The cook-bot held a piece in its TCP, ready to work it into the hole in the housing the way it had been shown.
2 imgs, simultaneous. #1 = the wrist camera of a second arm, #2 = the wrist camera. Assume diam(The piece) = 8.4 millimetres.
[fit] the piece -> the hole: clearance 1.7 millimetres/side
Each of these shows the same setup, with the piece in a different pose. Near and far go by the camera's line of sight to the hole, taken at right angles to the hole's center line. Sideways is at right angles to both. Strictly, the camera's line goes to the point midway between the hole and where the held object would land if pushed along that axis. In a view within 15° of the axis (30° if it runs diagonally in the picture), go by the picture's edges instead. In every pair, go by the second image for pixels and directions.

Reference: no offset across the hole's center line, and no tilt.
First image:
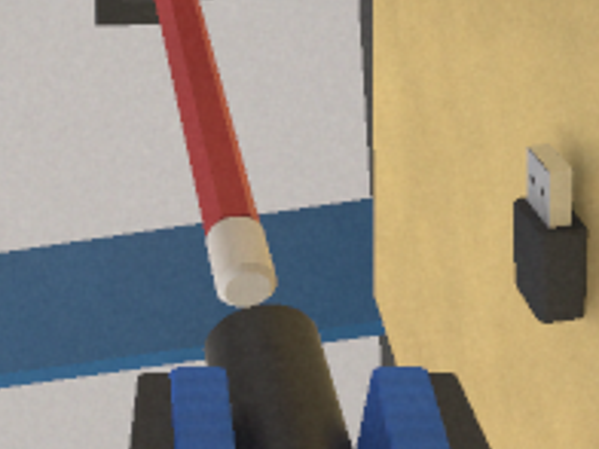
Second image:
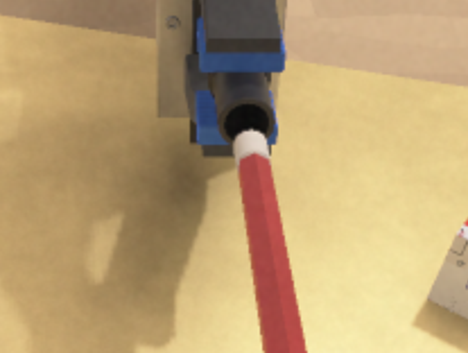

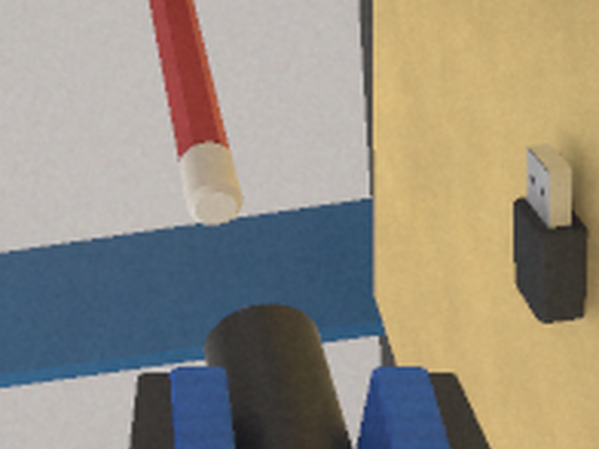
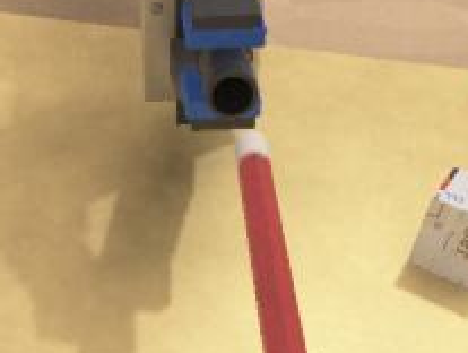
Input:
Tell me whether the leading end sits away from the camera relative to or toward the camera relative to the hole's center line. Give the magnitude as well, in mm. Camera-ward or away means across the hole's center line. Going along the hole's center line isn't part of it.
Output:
toward, 1.1 mm
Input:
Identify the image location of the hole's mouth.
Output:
[232, 96]
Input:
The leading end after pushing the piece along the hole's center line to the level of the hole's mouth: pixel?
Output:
[237, 91]
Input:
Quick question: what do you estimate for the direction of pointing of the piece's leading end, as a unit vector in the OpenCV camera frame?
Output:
[-0.01, -0.63, 0.78]
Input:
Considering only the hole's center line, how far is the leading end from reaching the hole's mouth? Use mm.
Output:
29.4 mm

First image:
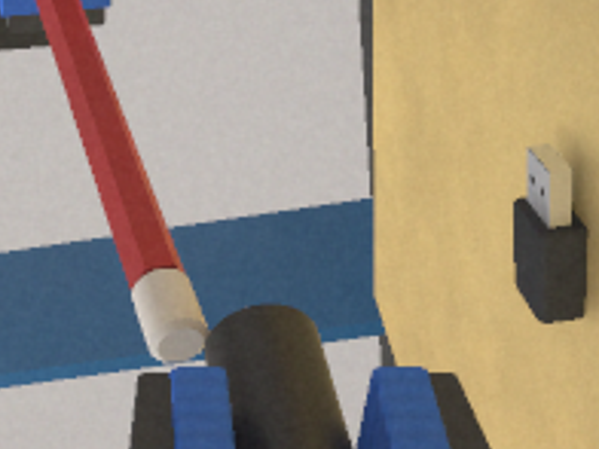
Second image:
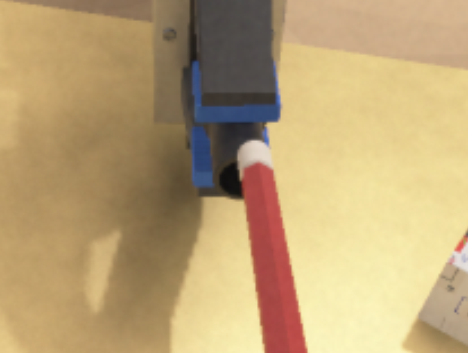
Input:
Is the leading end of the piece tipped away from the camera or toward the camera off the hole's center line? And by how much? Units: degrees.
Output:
away, 7.8°
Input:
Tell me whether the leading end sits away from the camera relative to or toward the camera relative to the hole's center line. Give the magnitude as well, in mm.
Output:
toward, 9.6 mm
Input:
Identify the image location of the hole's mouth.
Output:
[241, 178]
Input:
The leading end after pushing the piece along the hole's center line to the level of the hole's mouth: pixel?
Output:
[252, 147]
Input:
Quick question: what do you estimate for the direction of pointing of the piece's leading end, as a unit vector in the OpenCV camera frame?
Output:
[0.00, -0.61, 0.79]
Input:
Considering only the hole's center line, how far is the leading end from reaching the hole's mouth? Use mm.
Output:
2.5 mm

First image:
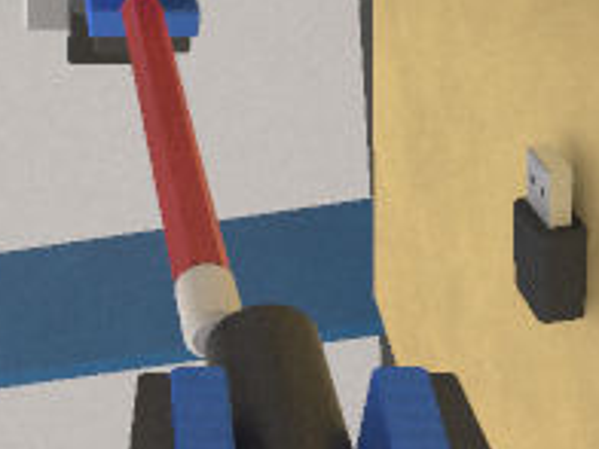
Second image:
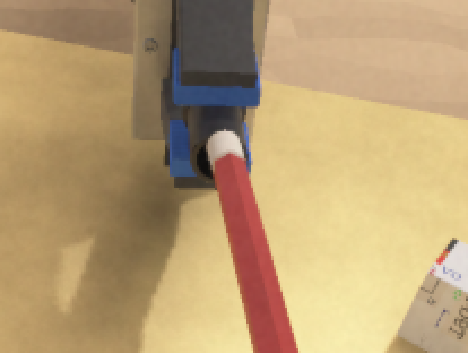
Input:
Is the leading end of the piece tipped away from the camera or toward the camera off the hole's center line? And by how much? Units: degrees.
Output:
toward, 0.6°
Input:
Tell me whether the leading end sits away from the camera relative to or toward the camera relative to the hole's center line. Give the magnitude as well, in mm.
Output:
toward, 5.4 mm
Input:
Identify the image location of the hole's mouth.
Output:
[219, 159]
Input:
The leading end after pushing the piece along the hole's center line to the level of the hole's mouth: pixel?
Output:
[222, 140]
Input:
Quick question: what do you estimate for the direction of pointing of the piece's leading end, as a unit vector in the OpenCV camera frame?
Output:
[-0.07, -0.63, 0.77]
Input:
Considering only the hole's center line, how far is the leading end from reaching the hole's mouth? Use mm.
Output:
1.5 mm

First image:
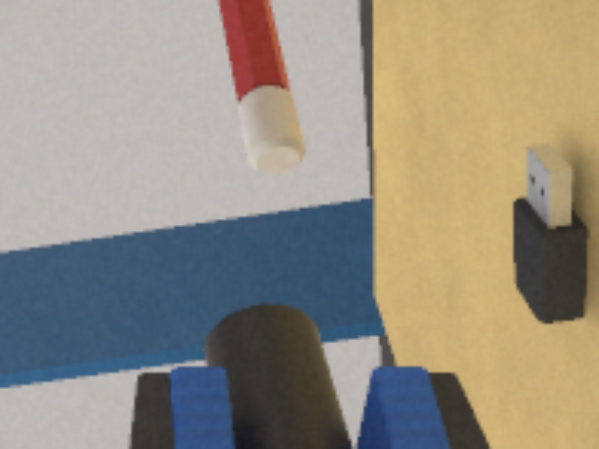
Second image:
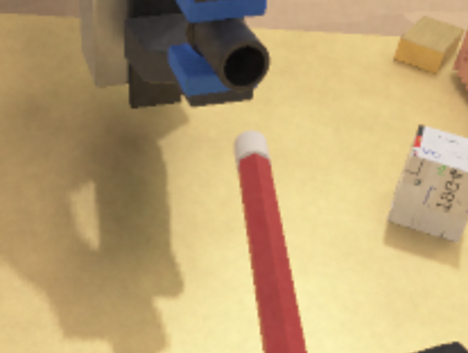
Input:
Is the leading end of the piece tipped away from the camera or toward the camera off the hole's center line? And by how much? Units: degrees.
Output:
away, 8.5°
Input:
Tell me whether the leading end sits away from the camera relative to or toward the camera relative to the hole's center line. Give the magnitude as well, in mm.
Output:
away, 1.2 mm
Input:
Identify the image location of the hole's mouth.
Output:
[244, 66]
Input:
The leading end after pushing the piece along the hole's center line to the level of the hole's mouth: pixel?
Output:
[216, 93]
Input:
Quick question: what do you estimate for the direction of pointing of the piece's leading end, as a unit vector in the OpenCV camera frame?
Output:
[-0.01, -0.63, 0.78]
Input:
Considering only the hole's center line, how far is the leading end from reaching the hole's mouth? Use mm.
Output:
28.6 mm

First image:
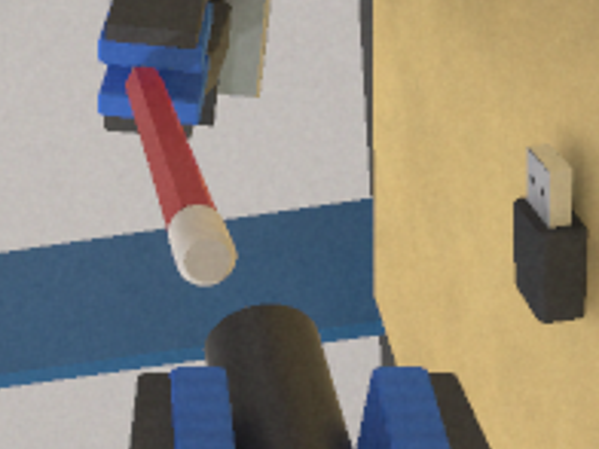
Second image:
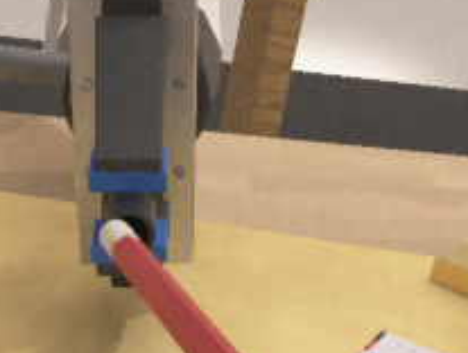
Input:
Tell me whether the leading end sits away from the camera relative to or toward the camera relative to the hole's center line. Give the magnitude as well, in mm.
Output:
toward, 5.0 mm
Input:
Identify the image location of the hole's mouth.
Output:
[128, 235]
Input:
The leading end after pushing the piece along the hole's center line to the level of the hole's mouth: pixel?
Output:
[115, 217]
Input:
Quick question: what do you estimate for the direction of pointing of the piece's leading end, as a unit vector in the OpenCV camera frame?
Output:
[-0.34, -0.41, 0.85]
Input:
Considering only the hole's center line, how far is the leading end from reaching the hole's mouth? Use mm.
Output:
12.7 mm
